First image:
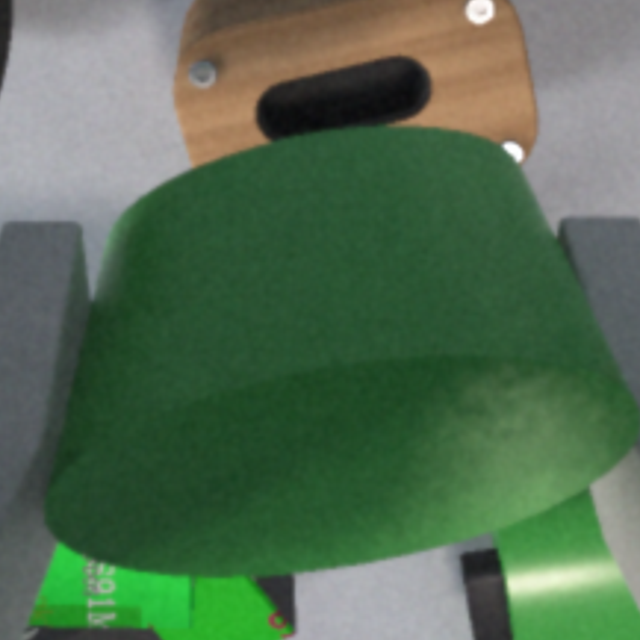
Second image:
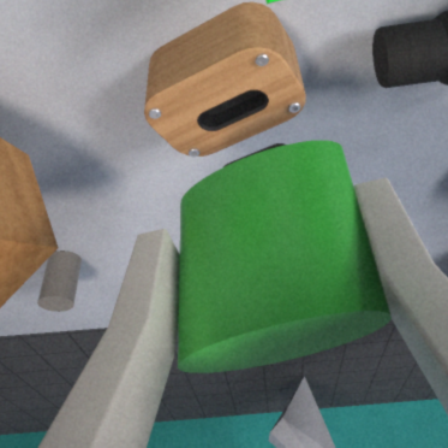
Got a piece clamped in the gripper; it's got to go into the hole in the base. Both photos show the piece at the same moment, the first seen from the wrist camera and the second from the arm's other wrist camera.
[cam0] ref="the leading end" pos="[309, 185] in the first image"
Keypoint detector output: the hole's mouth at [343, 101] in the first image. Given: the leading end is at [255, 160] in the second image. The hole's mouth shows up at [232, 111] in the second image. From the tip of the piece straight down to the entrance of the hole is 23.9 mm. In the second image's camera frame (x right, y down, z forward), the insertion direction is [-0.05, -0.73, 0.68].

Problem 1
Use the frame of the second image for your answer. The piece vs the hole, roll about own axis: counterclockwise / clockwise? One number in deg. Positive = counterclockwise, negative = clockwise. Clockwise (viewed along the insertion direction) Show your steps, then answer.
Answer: Across its leading end, its midline runs from [224, 172] to [288, 146]
Matched to the hole, that would run from [224, 173] to [287, 146]
So it's rolled about 1° clockwise
=> -1

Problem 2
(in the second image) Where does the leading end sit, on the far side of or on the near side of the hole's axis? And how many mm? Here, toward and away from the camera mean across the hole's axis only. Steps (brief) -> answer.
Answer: The second image: leading end at [255, 160], hole at [232, 111]
The first image: leading end at [309, 185], hole at [343, 101]
Let g be the gap along the axis, d the offset away from the second image's camera, and s the offset to the right in the second image
s ≈ 5.6 mm
In the second image it looks 14.4 mm out along the axis: 0.69 g + 0.73 d - 0.02 s = 14.4
In the first image it looks 9.4 mm out along the axis: 0.39 g - 0.84 d - 0.37 s = 9.4
Solving: g = 23.8 mm, d = -2.6 mm
=> 2.6 mm to the near side

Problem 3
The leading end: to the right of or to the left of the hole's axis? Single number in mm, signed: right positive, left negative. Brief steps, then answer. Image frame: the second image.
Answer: Leading end at [255, 160], hole at [232, 111]
Gap along the axis ≈ 23.9 mm
Pushed straight in, it lands at [249, 103]
Its miss has a component of 17.2 px right
Scale that way ≈ 3.09 px/mm
Offset = 17.2 / 3.09 = 5.6 mm
=> 5.6

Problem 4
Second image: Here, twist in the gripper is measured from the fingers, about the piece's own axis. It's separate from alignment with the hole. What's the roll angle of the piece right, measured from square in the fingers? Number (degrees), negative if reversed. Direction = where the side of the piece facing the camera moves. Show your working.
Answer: Across its leading end, its midline runs from [224, 172] to [288, 146]
Square in the fingers, that would run from [221, 168] to [290, 151]
So it's rolled about 12° left
=> -12

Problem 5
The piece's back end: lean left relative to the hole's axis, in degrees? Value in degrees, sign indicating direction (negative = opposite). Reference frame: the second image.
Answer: 0
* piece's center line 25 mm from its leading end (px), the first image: [319, 293]
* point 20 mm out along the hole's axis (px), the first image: [355, 161]
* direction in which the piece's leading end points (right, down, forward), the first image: [0.01, -0.35, 0.94]
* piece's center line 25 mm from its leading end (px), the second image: [264, 234]
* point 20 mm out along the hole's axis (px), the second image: [235, 157]
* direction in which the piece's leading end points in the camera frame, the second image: [-0.06, -0.73, 0.68]
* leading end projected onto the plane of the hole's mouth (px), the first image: [300, 110]
